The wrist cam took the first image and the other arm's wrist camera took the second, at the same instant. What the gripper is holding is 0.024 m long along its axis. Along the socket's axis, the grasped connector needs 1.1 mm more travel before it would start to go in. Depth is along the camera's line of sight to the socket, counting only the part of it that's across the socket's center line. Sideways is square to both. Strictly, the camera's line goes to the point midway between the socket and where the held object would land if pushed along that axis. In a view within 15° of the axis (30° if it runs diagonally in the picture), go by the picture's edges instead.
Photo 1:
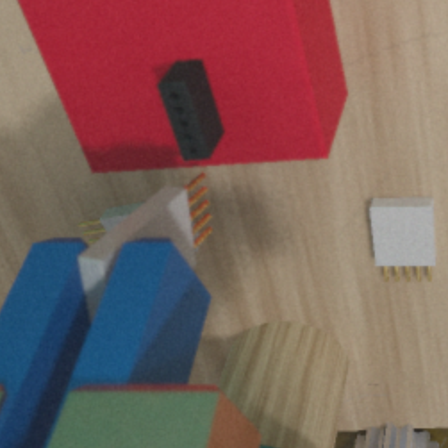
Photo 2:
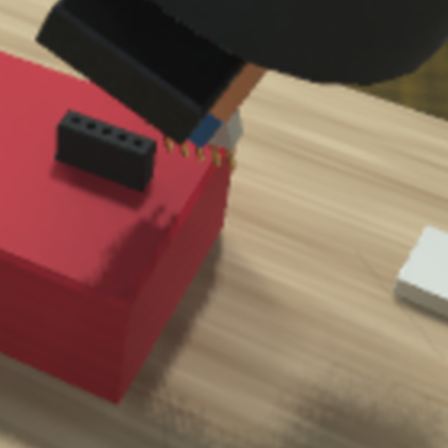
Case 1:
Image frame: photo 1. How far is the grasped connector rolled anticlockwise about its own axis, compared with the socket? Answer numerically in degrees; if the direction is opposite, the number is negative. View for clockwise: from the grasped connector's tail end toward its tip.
-4
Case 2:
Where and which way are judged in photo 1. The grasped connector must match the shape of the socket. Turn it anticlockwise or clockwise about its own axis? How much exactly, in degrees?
Anticlockwise, 4°
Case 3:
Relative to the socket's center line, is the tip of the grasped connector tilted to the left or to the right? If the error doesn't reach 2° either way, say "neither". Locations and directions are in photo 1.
Right
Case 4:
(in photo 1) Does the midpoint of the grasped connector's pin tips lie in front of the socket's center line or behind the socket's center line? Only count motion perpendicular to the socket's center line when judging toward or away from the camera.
Behind
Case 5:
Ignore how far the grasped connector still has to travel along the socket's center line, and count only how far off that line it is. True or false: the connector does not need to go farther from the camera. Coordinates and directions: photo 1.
True
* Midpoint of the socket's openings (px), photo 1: [183, 124]
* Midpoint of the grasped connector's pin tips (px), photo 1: [206, 202]
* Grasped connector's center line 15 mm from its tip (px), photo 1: [144, 260]
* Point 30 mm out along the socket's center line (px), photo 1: [80, 278]
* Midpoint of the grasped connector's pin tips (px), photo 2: [200, 159]
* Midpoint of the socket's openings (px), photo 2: [106, 131]
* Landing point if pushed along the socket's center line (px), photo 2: [200, 164]
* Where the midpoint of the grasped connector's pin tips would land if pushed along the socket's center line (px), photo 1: [209, 198]
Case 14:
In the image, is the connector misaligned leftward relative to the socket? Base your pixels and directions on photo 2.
No
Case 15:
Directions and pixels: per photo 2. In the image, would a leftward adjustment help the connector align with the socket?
Yes
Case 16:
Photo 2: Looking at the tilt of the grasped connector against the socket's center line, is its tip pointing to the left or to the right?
Right
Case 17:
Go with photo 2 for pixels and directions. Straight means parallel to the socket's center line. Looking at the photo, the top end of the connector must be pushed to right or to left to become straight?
right
